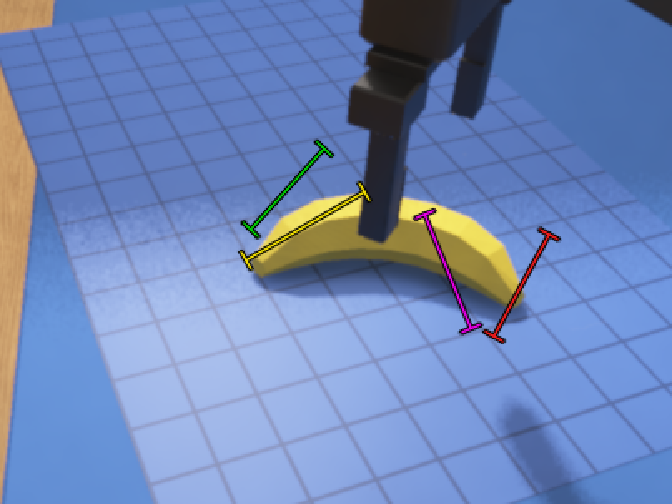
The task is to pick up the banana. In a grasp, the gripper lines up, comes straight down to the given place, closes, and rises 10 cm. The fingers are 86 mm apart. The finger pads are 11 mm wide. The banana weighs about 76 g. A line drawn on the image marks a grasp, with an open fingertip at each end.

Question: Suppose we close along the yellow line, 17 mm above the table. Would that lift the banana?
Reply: No.
